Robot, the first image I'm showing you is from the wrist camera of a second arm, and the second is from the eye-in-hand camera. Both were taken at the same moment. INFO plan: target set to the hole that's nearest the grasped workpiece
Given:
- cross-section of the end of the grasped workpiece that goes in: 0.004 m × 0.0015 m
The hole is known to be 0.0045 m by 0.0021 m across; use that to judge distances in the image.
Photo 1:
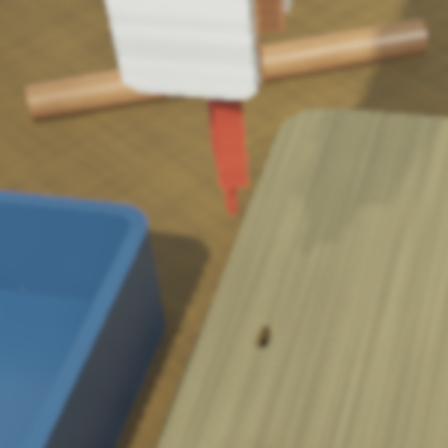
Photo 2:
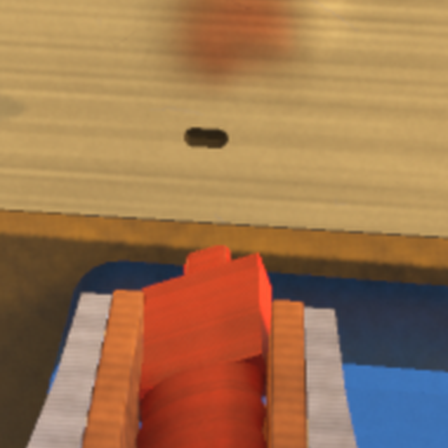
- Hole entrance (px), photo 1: (263, 336)
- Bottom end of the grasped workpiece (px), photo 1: (232, 205)
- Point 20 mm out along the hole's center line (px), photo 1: (251, 227)
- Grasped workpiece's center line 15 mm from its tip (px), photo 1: (224, 109)
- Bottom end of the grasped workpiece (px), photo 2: (207, 256)
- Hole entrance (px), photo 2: (205, 138)
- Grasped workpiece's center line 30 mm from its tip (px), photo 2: (201, 415)
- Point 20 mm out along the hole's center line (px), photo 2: (197, 215)
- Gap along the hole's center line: 24.4 mm
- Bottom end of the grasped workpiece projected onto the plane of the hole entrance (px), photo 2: (217, 156)
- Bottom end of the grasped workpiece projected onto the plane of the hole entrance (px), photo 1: (248, 341)

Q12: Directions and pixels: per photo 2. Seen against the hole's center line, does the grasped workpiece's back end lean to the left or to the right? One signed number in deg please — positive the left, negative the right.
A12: -1

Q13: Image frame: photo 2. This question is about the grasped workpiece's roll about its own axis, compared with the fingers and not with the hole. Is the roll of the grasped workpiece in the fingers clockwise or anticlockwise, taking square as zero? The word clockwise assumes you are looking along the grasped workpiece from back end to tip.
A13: Anticlockwise

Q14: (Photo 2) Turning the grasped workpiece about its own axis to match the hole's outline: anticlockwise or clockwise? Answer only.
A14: Clockwise

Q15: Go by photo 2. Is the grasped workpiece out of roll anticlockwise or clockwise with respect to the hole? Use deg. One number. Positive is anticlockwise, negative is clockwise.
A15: +22

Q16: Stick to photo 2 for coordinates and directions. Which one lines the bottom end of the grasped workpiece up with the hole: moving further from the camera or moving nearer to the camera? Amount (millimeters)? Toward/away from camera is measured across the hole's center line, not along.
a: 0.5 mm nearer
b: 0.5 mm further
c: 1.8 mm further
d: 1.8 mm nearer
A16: d

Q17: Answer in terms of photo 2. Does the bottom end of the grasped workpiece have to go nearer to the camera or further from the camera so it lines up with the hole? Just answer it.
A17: Nearer

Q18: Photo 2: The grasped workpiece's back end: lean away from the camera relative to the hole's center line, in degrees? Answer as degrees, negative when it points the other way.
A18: -2

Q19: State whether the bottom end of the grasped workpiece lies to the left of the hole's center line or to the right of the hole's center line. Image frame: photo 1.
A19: Left

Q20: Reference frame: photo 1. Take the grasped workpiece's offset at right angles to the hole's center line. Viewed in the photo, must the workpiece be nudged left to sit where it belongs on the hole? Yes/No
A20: No

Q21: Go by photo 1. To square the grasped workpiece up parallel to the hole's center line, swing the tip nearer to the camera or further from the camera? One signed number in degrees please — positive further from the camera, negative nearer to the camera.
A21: -2
